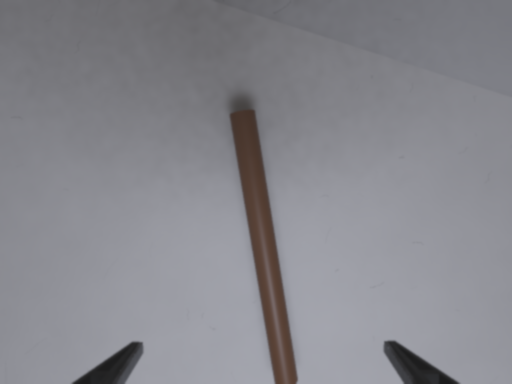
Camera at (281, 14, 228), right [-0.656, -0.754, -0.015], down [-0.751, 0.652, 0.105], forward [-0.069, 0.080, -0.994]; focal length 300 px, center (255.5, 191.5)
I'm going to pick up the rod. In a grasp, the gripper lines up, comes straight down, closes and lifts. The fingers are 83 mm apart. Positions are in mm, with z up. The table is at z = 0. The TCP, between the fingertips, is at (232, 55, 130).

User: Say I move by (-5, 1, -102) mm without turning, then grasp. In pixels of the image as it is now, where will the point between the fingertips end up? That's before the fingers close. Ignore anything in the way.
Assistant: (265, 260)

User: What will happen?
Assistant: The fingers miss it, and close on air.

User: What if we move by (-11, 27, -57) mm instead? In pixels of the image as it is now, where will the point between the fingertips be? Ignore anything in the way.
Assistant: (238, 326)

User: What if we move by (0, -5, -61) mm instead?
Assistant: (268, 272)
